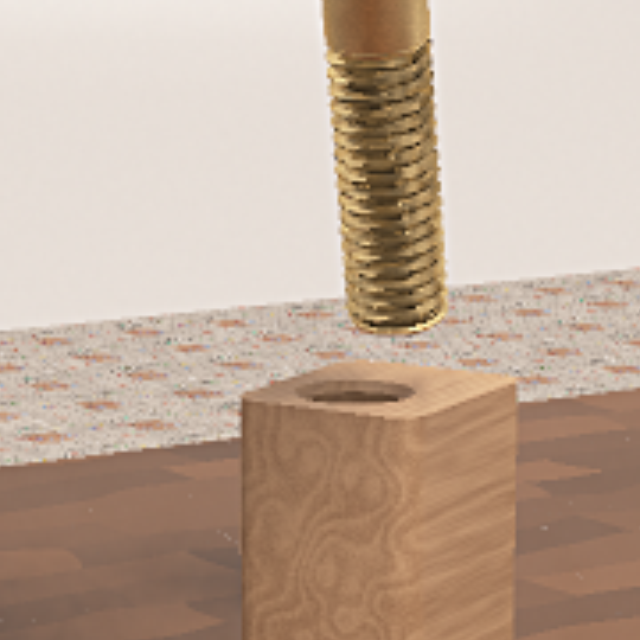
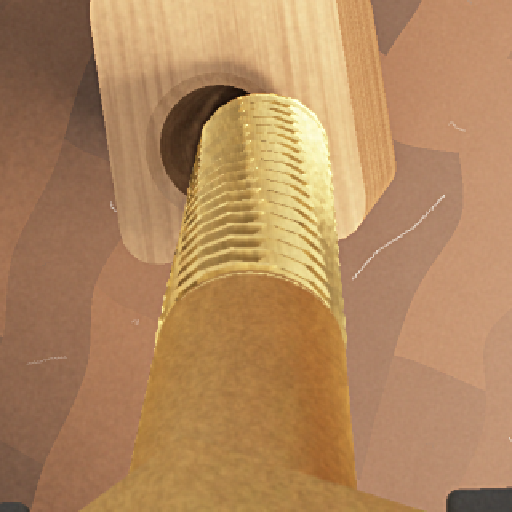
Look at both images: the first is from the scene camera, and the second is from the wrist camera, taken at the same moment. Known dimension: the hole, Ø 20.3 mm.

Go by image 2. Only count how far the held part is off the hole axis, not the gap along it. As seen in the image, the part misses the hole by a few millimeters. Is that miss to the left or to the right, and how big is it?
To the right, 11 mm

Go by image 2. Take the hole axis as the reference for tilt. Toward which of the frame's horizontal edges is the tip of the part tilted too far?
Toward the top edge

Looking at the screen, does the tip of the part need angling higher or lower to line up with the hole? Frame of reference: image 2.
Lower

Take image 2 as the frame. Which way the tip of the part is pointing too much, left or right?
It points too much to the left.

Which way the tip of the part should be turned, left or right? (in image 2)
It should be turned to the right.

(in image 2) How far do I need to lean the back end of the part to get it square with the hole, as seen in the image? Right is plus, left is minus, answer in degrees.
-8°
